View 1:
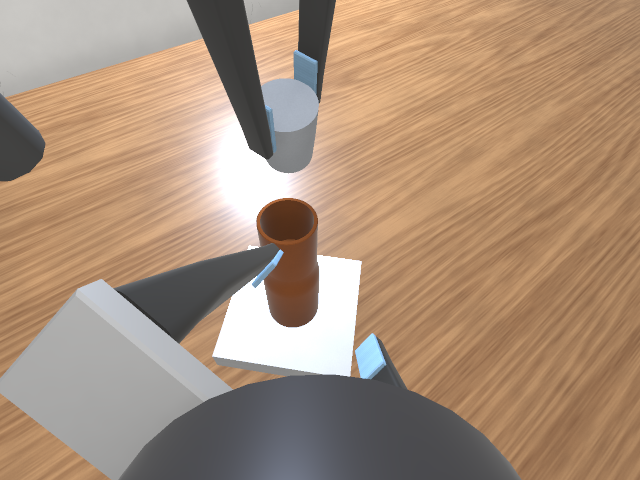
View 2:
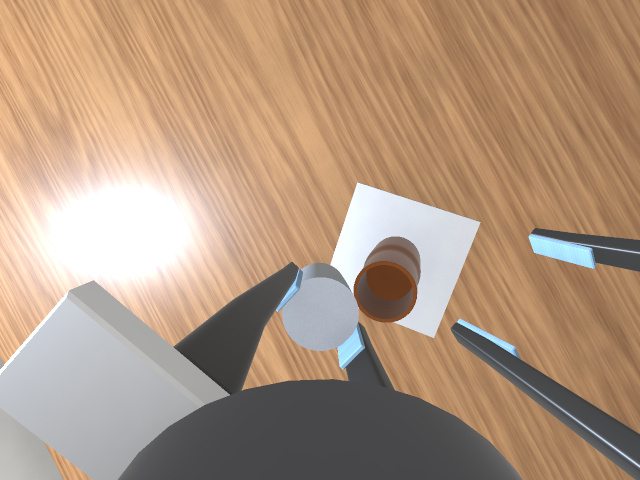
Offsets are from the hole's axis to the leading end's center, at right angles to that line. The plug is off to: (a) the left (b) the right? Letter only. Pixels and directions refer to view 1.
b

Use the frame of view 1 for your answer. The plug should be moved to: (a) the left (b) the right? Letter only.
a

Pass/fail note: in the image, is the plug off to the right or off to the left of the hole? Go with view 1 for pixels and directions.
Off to the right

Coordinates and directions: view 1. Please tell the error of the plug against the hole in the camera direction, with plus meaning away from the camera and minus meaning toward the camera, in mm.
+31.7 mm

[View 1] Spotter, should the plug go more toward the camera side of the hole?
Yes

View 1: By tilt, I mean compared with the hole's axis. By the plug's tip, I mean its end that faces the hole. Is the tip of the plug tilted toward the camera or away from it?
away
